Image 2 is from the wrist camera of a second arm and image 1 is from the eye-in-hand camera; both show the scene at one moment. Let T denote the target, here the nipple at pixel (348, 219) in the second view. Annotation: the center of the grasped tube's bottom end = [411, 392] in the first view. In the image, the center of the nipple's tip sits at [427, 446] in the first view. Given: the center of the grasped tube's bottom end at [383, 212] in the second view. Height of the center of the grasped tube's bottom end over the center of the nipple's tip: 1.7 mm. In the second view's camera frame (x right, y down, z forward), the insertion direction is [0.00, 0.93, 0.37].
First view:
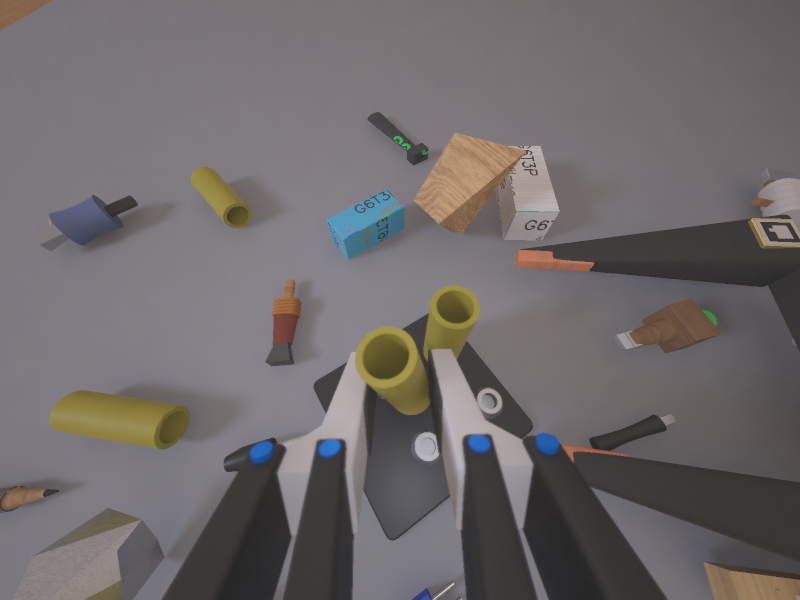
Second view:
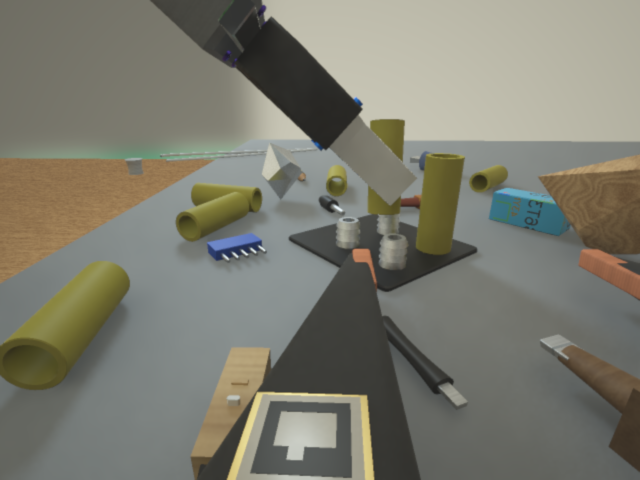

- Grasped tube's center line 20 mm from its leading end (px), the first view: [403, 381]
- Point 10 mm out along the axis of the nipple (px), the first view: [429, 445]
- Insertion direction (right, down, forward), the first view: [0.02, 0.47, 0.88]
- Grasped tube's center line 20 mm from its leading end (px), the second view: [385, 177]
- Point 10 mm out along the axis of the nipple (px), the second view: [349, 202]
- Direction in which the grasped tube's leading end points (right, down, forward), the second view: [-0.01, 0.98, 0.21]
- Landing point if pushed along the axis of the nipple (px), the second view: [383, 215]
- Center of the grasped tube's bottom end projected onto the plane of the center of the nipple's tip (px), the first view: [411, 393]
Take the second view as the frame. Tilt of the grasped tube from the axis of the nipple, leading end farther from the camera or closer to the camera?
Closer
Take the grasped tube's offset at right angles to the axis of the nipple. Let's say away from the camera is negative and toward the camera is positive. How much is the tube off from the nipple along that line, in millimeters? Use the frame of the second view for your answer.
-10.8 mm
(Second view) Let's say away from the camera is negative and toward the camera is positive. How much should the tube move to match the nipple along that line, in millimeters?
+10.8 mm
